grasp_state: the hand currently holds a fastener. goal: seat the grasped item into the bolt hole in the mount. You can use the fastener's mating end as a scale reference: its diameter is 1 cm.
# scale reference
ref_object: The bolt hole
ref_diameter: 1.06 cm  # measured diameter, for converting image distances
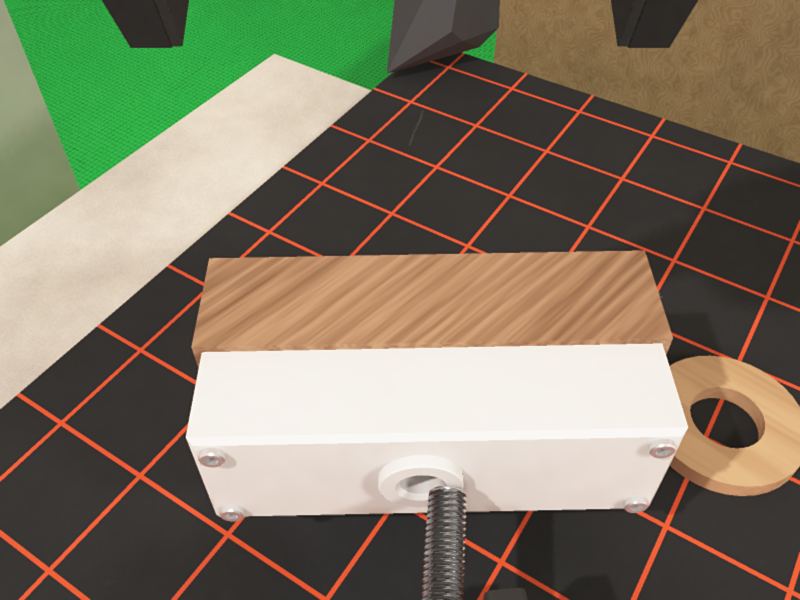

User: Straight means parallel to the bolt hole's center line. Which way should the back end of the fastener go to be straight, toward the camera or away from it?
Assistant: Toward the camera, by 2°.

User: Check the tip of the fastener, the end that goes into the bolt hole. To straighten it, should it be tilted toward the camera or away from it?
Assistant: Away from it

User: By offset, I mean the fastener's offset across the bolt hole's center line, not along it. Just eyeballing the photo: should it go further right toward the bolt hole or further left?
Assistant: It should go further left.

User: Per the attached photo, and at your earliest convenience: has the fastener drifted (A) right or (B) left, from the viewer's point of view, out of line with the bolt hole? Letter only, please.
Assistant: A

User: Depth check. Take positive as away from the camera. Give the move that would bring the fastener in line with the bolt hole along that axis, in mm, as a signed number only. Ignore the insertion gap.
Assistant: -2.3

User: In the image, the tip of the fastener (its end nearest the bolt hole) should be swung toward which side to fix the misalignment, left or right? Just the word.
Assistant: left

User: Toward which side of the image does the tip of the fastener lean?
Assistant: Right
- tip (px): (447, 493)
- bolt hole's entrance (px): (421, 488)
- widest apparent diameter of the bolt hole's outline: 42 px
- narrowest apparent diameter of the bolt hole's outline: 20 px
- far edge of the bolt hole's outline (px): (421, 498)
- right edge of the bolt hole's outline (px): (441, 487)
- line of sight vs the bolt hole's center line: 62°
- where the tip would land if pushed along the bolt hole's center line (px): (447, 491)
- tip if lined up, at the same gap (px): (421, 490)
